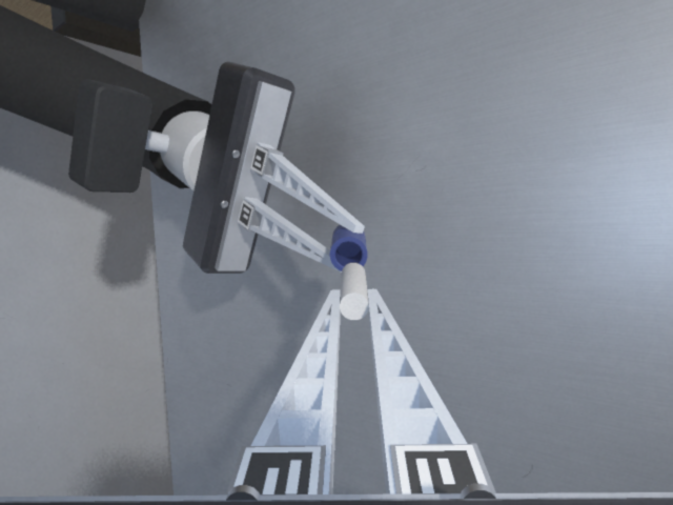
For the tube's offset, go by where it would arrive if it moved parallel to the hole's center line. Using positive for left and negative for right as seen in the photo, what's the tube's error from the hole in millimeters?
-2.0 mm

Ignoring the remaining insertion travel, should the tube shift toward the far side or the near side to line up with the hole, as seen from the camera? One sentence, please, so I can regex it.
It should shift toward the near side.
